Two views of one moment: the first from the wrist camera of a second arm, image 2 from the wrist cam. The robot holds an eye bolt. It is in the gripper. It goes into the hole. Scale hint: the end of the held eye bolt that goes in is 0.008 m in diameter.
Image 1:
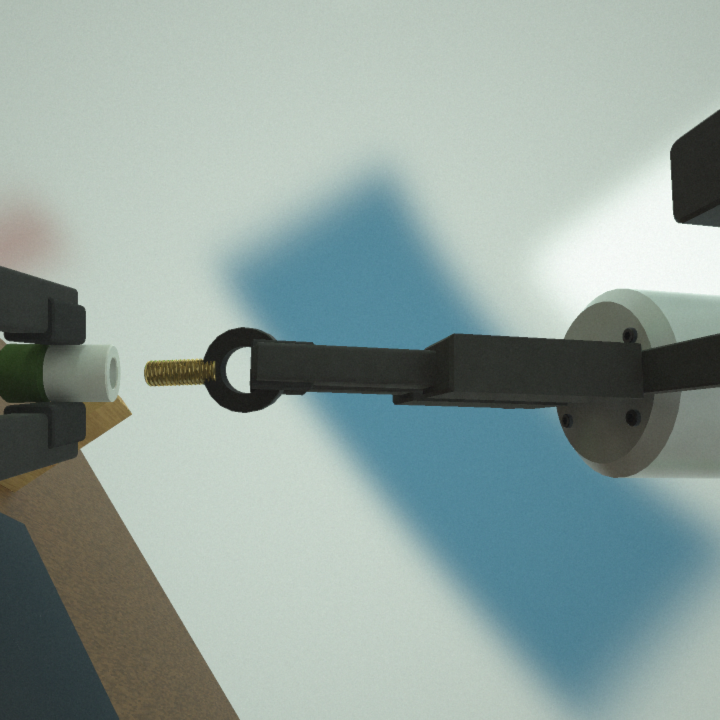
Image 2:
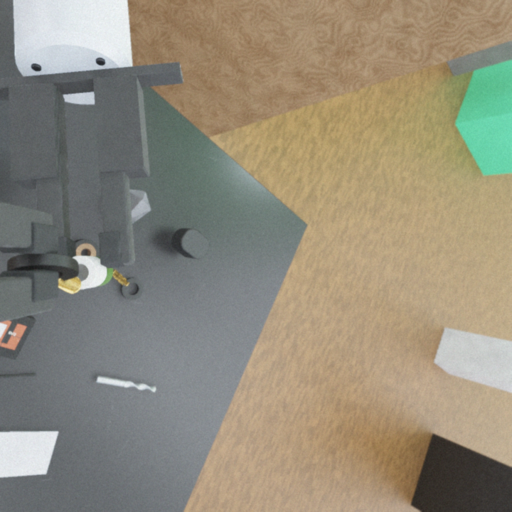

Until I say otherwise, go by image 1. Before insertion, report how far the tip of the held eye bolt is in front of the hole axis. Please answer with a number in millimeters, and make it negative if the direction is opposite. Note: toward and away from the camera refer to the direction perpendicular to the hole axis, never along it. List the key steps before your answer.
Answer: Image 1: leading end at [149, 373], hole at [113, 373]
Image 2: leading end at [73, 285], hole at [79, 272]
Let g be the gap along the axis, d the offset away from image 1's camera, and s the offset downward in image 1
s ≈ 0.1 mm
In image 1 it looks 9.9 mm out along the axis: 0.97 g + 0.23 d = 9.9
In image 2 it looks 5.7 mm across the axis (down is positive): 1.0 d + 0.04 s = 5.7
Solving: g = 8.9 mm, d = 5.7 mm
Answer: -5.7
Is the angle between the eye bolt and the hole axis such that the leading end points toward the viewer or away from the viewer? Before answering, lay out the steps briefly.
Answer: If it were straight, the eye bolt would be seen about 80° from end-on
It's seen about 64° from end-on
Its tail end leans 80 - 64 = 16° toward the viewer, so its leading end points away from the viewer
Answer: away
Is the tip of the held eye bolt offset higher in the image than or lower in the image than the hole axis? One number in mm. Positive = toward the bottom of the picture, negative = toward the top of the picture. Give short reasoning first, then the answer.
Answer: Leading end at [149, 373], hole at [113, 373]
Gap along the axis ≈ 8.8 mm
Pushed straight in, it lands at [118, 373]
Its miss has a component of 0.4 px toward the bottom of the picture
Scale that way ≈ 3.44 px/mm
Offset = 0.4 / 3.44 = 0.1 mm
Answer: 0.1
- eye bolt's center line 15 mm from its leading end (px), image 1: [198, 371]
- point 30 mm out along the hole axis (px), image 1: [221, 373]
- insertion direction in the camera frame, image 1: [-0.98, 0.00, -0.17]
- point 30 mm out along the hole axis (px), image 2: [50, 274]
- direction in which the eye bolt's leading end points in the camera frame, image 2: [-0.05, 0.27, 0.96]
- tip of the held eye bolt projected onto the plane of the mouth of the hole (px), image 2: [80, 284]
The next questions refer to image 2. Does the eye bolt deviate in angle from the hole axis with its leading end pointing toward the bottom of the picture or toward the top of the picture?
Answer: down
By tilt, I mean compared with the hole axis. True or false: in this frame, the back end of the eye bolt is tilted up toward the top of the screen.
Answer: True
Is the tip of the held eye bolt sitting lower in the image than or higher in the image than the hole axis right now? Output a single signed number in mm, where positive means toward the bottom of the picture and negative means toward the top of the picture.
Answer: 5.7
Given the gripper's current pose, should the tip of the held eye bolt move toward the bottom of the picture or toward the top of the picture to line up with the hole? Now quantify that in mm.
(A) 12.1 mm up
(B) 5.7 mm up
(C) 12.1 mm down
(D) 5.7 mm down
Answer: B
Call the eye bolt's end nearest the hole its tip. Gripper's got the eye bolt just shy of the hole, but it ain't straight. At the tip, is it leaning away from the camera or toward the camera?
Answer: Away
